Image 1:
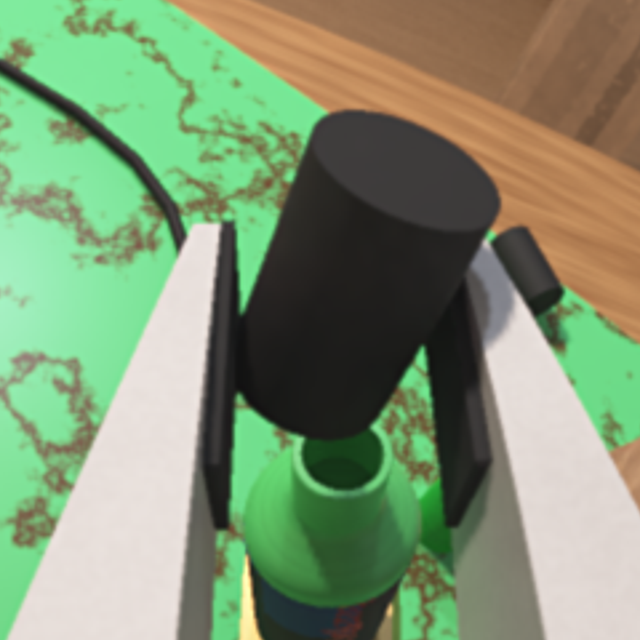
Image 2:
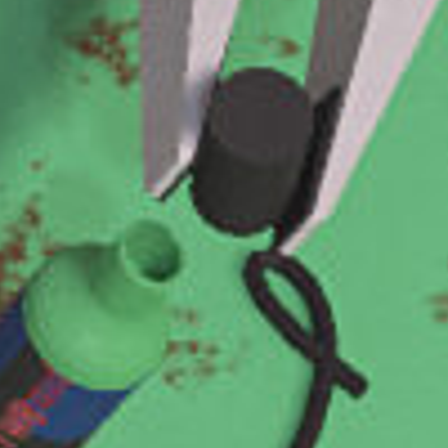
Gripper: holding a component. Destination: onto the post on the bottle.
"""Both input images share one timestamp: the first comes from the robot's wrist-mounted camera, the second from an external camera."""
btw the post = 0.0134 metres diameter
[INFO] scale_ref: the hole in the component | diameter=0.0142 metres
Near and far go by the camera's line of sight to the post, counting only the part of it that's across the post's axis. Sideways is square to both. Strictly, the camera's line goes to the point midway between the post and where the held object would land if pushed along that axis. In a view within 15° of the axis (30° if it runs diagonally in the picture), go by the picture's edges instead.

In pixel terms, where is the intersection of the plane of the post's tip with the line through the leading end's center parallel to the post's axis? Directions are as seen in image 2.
(182, 254)

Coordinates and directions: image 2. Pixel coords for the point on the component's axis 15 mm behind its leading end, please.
(251, 149)

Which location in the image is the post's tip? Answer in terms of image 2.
(153, 253)

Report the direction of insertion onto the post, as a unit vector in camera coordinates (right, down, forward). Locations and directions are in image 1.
[0.02, 0.73, 0.68]

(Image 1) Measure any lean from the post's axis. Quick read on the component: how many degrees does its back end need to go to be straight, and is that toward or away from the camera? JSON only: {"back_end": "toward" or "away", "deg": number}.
{"back_end": "toward", "deg": 11.3}

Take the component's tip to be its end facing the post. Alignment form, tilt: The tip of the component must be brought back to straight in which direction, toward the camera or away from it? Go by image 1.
The tip must be brought back 11.3° away from the camera.

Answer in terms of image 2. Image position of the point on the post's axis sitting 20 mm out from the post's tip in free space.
(203, 196)

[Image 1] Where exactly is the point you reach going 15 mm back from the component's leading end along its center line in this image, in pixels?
(359, 270)

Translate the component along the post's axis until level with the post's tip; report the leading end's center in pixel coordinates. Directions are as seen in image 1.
(302, 469)

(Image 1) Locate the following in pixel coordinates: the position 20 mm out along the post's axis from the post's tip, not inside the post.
(354, 369)

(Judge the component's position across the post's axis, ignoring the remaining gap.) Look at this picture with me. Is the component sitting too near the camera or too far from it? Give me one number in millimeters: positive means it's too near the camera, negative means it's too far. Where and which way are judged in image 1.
+2.8 mm

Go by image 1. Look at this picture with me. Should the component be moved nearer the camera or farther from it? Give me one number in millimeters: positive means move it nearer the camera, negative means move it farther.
-2.8 mm

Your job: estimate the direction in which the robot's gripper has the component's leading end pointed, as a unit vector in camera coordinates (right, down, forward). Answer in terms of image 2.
[-0.04, 0.27, 0.96]

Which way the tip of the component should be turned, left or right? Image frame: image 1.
It should be turned to the right.

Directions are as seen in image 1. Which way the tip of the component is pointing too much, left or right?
It points too much to the left.

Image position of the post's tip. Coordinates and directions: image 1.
(342, 453)

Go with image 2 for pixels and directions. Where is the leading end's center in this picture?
(239, 191)

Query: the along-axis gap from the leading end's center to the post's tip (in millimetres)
22.4

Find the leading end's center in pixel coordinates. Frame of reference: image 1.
(307, 375)

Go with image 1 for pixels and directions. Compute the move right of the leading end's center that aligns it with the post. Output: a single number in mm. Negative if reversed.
4.9

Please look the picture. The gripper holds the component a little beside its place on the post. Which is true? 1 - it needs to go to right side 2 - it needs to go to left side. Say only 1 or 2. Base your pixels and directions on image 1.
1

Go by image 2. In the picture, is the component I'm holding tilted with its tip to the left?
No

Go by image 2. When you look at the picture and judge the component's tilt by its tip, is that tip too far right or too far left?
The tip is too far right.

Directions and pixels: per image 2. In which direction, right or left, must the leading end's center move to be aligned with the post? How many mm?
3.9 mm left

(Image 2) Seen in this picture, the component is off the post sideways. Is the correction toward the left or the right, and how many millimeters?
Toward the left, 3.9 mm
